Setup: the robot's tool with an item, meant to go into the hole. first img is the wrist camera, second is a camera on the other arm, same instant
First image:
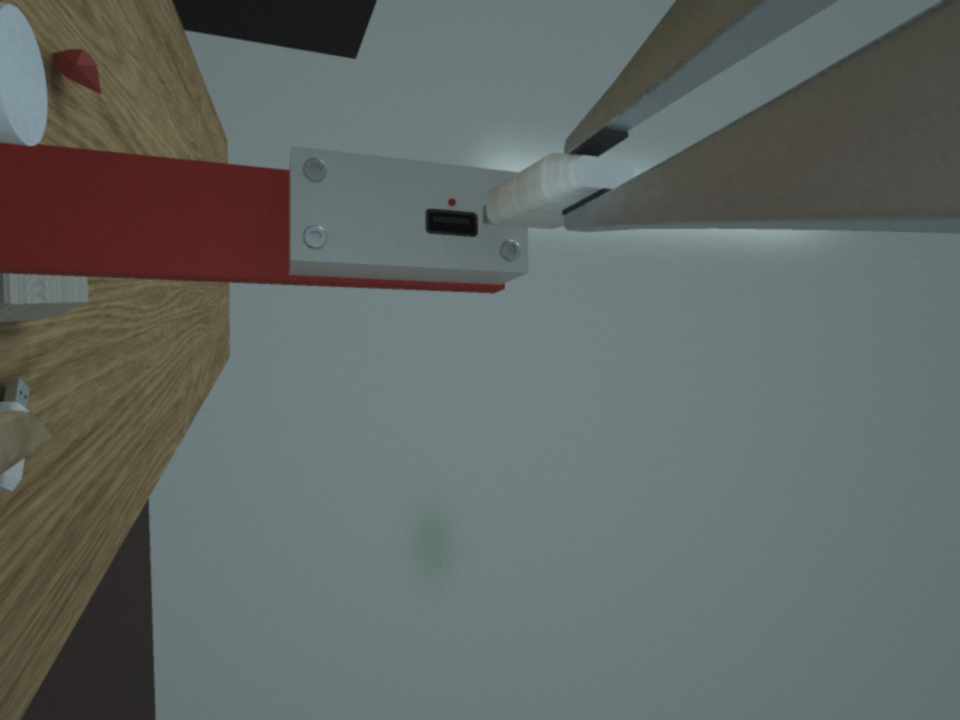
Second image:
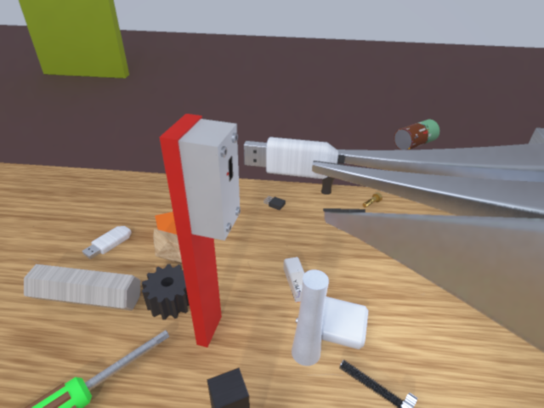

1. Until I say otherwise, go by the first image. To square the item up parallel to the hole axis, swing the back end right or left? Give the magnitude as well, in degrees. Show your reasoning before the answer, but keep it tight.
Tip at [505, 217]
30 mm back along its center line: [559, 193]
If it were straight, that would be at [560, 177]
The difference has a component of 0.1 px left
At about 4.52 px/mm, that's 0.1 / 4.52 = 0.0 mm
Its back end leans asin(0.0 / 30) = 0° that way
So: 0°

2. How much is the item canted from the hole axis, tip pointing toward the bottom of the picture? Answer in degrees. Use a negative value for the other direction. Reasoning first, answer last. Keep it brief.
Tip at [505, 217]
30 mm back along its center line: [559, 193]
If it were straight, that would be at [560, 177]
The difference has a component of 15.6 px toward the bottom of the picture
At about 4.94 px/mm, that's 15.6 / 4.94 = 3.2 mm
Its back end leans asin(3.2 / 30) = 6° that way, so its tip points toward the top of the picture
So: -6

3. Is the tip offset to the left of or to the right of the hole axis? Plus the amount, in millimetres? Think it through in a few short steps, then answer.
Tip at [505, 217], hole at [451, 222]
Gap along the axis ≈ 8.6 mm
Pushed straight in, it lands at [493, 225]
Its miss has a component of 41.5 px right
Scale that way ≈ 3.67 px/mm
Offset = 41.5 / 3.67 = 11.3 mm
So: 11.3 mm right
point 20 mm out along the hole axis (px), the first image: [476, 200]
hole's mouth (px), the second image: [230, 168]
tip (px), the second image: [245, 153]
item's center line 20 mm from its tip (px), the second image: [283, 156]
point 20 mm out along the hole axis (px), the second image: [266, 174]
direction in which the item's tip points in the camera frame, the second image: [-0.99, -0.11, 0.11]
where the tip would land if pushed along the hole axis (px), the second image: [229, 150]
